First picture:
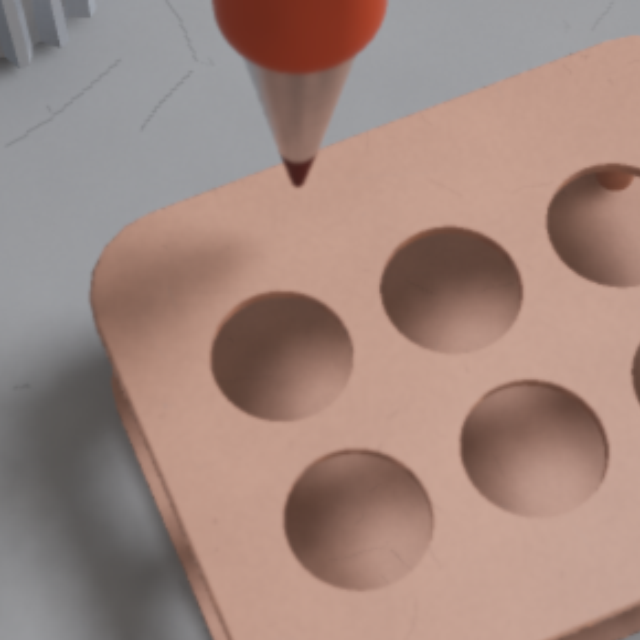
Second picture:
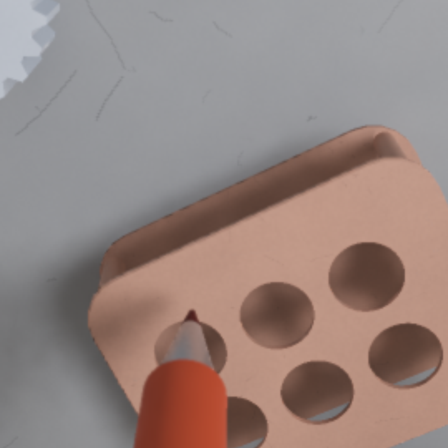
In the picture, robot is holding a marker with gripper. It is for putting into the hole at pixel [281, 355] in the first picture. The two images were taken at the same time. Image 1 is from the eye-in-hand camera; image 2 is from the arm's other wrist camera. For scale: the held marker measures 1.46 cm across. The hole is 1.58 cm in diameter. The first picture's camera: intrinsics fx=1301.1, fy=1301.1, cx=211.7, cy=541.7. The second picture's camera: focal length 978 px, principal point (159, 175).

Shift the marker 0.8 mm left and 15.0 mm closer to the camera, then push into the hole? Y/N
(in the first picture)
No. Tilt the marker's back end 3° farther from the camera, pivoting on its leading end. Then make that move, and push it straight in.
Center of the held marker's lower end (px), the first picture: (298, 181)
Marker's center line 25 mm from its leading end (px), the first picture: (299, 30)
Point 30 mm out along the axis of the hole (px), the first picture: (287, 207)
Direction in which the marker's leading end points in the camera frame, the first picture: [0.06, 0.25, 0.97]
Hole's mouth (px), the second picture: (190, 353)
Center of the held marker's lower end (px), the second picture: (192, 312)
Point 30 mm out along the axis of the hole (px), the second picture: (186, 431)
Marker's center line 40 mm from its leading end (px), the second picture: (181, 433)
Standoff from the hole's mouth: 10.7 mm
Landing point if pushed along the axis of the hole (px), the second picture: (193, 289)
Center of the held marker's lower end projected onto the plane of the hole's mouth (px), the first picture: (295, 234)
